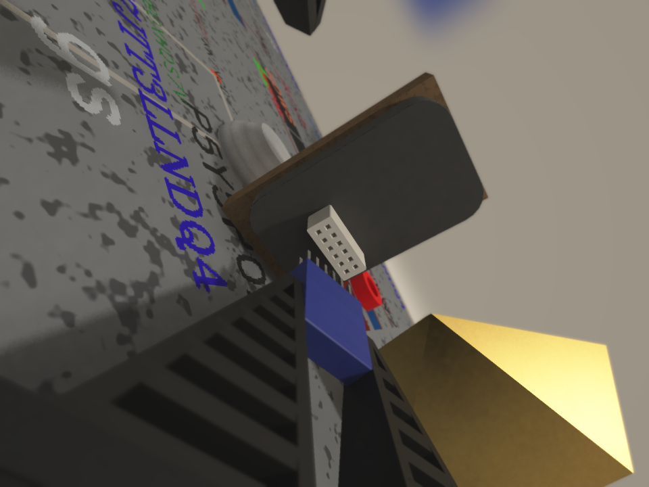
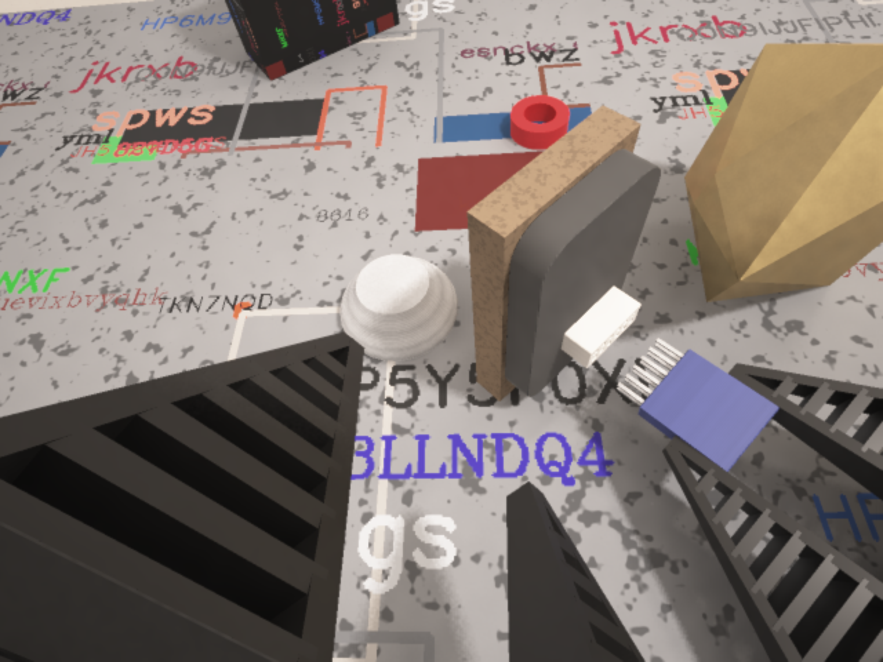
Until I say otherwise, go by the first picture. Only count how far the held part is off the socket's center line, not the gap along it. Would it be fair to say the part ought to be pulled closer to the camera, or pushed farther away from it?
pulled
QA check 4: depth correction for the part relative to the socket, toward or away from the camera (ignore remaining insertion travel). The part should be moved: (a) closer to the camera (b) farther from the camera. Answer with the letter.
a
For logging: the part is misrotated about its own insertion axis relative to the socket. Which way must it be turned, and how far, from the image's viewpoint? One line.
clockwise 13 degrees
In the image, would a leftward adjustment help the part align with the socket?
No
